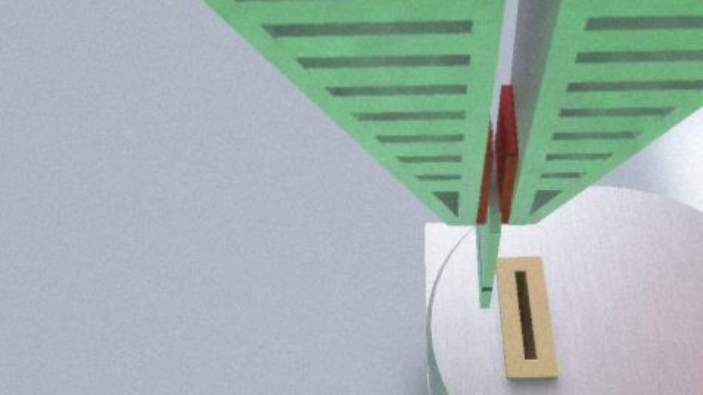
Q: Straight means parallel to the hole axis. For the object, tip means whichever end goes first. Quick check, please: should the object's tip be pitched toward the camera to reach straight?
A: Yes

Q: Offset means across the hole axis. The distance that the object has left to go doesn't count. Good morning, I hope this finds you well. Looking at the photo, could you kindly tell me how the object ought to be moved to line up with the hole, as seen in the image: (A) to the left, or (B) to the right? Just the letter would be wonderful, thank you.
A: B

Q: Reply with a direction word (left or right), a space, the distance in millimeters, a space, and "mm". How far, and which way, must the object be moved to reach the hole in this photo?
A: right 11 mm

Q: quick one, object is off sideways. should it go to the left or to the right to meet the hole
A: to the right

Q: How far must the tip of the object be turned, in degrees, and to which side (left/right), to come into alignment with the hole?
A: 2 degrees, right

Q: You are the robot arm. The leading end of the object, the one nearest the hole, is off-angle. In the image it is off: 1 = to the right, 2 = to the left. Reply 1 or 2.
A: 2

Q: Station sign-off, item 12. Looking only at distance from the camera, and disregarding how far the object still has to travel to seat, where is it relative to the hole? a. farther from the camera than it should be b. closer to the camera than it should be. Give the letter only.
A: a

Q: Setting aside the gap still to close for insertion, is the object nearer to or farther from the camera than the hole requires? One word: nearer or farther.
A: farther
